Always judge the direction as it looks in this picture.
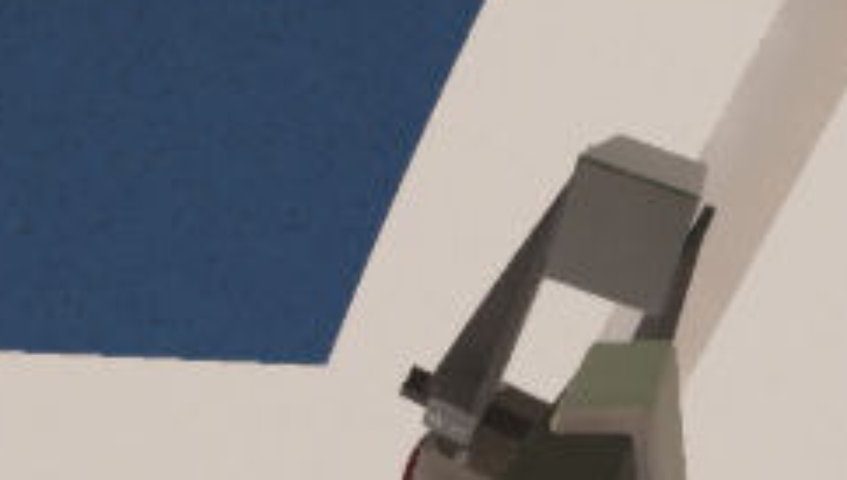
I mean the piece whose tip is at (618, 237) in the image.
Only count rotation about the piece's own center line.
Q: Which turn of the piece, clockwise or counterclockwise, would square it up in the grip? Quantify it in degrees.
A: 6.9 degrees clockwise
